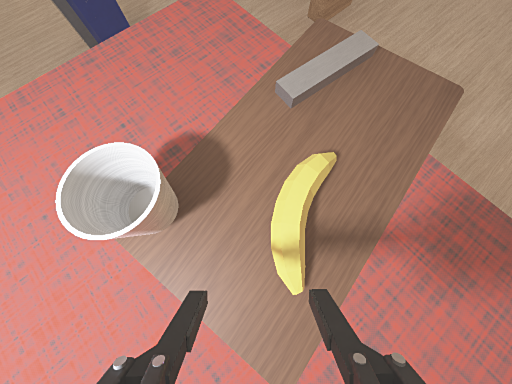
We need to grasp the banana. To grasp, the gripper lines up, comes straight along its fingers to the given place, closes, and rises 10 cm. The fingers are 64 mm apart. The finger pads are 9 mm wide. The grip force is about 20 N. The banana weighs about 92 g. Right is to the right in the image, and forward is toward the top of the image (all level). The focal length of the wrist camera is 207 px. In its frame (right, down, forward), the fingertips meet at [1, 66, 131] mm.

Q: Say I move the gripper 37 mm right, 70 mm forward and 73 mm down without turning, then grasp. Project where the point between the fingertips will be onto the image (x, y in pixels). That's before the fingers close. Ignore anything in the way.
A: [291, 211]

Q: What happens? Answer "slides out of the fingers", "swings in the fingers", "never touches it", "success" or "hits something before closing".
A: success

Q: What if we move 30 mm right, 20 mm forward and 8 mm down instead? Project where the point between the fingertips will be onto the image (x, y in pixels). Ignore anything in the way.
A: [301, 262]

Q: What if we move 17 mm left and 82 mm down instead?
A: [240, 281]

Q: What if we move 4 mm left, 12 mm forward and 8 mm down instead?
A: [252, 275]

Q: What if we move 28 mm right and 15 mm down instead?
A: [297, 292]

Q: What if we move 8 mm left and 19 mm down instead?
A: [246, 291]

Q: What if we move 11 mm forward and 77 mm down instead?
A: [257, 270]

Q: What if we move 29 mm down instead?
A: [258, 289]

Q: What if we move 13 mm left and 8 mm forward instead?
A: [238, 283]
